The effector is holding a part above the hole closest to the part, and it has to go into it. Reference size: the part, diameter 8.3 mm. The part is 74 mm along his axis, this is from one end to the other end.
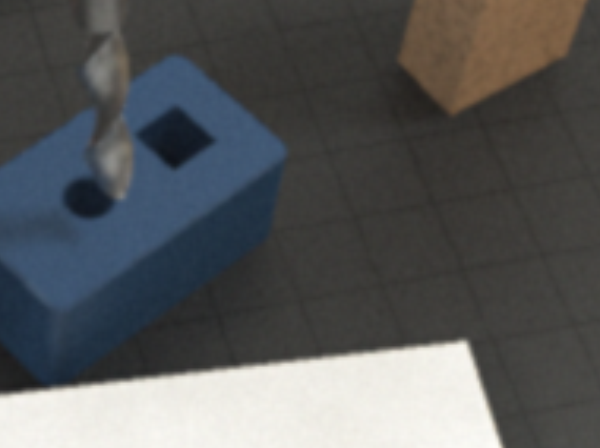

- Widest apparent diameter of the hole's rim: 51 px
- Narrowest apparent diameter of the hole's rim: 41 px
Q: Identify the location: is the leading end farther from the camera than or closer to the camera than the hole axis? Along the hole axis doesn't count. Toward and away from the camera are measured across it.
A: Closer
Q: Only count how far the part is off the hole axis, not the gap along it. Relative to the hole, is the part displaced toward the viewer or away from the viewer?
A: Toward the viewer
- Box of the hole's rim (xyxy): [63, 176, 114, 217]
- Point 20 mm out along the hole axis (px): [95, 123]
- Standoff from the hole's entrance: 10.5 mm
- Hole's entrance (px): [88, 196]
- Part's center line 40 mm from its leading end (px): [100, 18]
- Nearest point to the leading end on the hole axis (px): [92, 159]
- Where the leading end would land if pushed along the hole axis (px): [105, 219]
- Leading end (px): [109, 182]
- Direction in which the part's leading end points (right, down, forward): [0.08, 0.59, 0.80]
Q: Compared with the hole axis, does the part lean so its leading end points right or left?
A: Right
